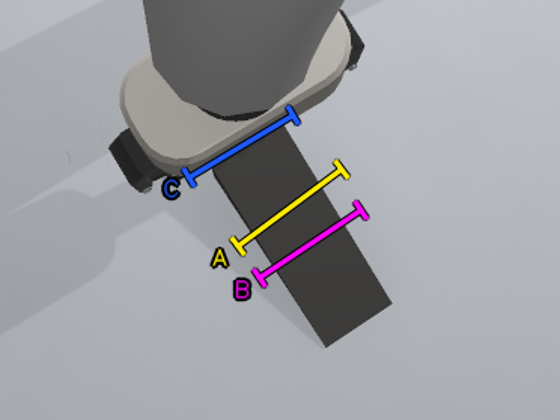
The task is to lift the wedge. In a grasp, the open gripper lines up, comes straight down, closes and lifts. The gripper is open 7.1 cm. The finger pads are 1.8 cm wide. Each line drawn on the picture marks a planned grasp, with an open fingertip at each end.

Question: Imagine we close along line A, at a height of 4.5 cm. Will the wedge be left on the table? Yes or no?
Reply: Yes
